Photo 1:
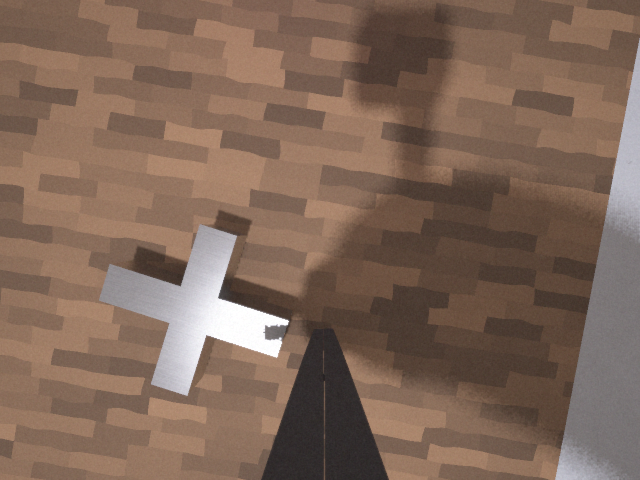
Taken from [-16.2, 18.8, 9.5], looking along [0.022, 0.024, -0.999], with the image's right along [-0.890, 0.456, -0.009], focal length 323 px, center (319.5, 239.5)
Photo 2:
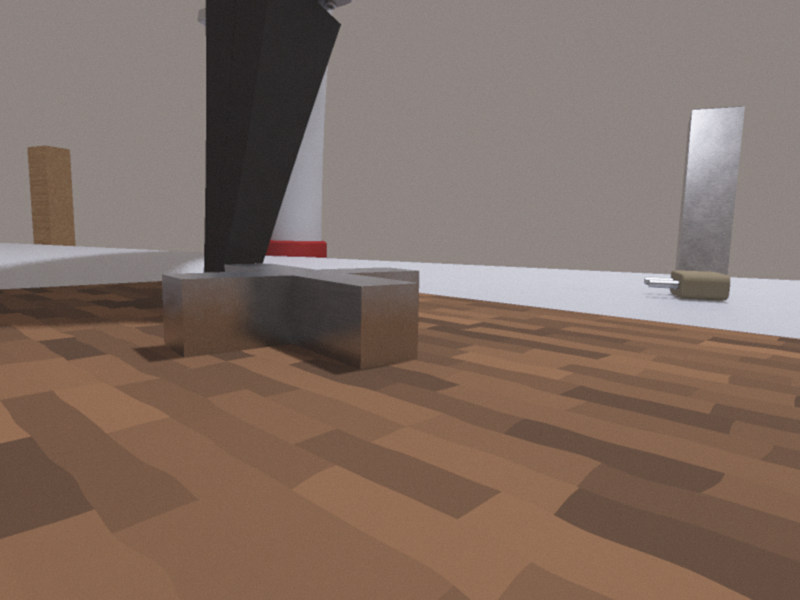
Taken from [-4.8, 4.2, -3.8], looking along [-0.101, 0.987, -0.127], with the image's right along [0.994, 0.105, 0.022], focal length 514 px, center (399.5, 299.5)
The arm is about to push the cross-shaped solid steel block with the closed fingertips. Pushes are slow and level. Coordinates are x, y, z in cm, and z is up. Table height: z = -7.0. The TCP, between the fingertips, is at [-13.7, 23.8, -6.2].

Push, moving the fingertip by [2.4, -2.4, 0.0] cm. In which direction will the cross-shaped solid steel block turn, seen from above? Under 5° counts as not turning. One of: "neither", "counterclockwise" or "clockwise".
neither

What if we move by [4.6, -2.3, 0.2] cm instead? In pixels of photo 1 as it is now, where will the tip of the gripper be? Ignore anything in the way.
[218, 346]

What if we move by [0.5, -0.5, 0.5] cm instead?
[310, 342]
